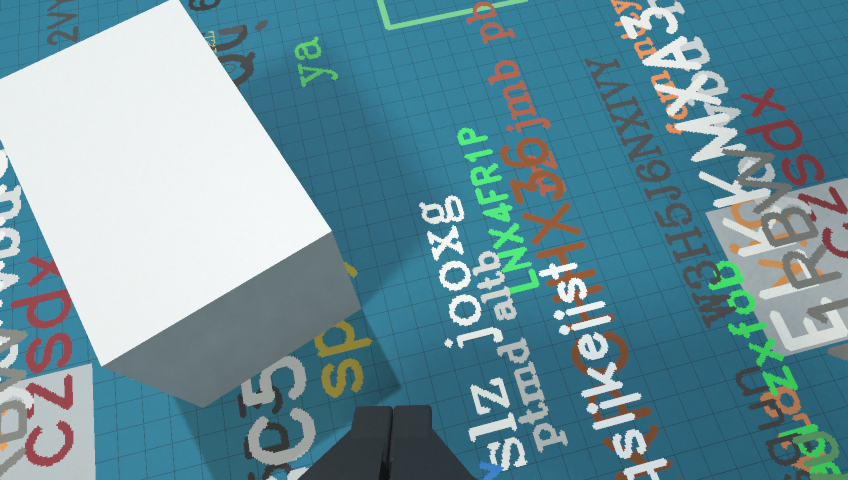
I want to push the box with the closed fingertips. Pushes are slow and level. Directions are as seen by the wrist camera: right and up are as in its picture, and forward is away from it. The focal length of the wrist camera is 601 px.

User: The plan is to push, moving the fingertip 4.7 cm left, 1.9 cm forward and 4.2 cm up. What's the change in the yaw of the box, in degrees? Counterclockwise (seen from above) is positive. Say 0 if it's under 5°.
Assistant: 0
